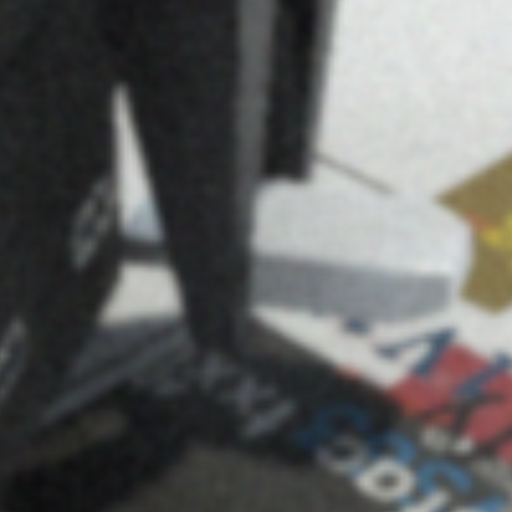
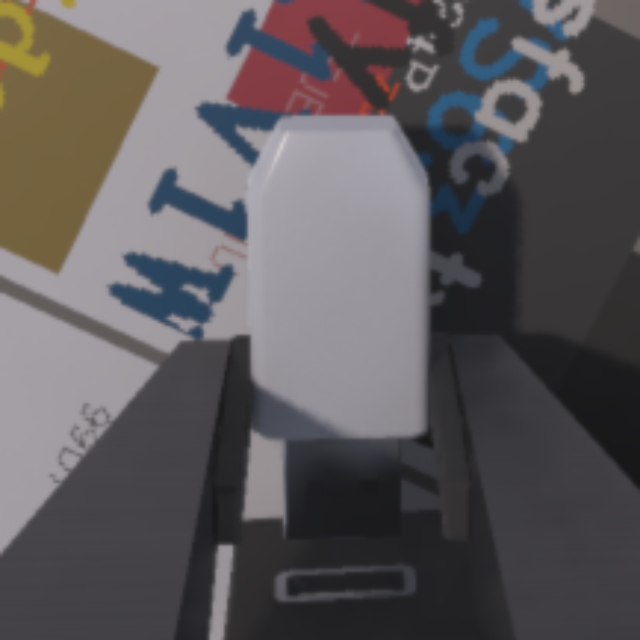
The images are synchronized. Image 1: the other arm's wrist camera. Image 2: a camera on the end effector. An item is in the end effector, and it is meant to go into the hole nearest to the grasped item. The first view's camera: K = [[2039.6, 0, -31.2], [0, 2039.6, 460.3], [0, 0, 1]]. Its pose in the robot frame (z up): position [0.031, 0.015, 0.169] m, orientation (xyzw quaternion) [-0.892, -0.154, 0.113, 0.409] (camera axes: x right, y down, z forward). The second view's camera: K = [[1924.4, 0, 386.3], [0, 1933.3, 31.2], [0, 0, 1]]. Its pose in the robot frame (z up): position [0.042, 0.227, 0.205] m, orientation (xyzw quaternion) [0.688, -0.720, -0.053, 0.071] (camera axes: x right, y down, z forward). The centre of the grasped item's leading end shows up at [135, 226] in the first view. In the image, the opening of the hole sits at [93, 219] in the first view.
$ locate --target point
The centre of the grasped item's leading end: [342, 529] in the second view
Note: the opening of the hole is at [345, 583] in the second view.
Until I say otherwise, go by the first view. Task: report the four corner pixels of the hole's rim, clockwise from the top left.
[107, 180], [108, 210], [79, 259], [77, 229]

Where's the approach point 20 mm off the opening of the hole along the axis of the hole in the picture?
[238, 241]

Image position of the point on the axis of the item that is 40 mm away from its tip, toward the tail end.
[435, 265]

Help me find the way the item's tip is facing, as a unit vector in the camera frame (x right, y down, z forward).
[-0.91, -0.16, 0.38]

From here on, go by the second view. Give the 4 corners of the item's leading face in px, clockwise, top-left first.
[285, 520], [400, 518], [401, 538], [284, 541]

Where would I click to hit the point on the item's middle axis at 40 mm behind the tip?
[337, 154]

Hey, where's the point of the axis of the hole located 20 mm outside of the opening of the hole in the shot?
[336, 398]

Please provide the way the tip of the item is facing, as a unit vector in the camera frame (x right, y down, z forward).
[0.01, 0.98, 0.22]

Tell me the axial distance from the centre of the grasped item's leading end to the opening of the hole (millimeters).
5.9 mm

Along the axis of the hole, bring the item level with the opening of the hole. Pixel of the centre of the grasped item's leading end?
[345, 583]

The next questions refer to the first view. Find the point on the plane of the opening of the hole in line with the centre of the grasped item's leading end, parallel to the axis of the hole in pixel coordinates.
[93, 220]

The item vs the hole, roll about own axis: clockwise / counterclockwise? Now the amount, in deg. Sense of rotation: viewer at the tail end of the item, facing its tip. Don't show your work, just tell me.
Clockwise, 0.1°

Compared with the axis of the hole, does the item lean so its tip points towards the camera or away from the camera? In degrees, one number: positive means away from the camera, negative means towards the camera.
3.2

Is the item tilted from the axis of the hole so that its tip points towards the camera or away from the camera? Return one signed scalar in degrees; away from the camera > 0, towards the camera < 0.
3.2

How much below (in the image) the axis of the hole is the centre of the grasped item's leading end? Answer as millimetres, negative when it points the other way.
0.1

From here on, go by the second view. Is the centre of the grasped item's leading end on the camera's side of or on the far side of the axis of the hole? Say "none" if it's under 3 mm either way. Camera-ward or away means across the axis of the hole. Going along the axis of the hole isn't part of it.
none
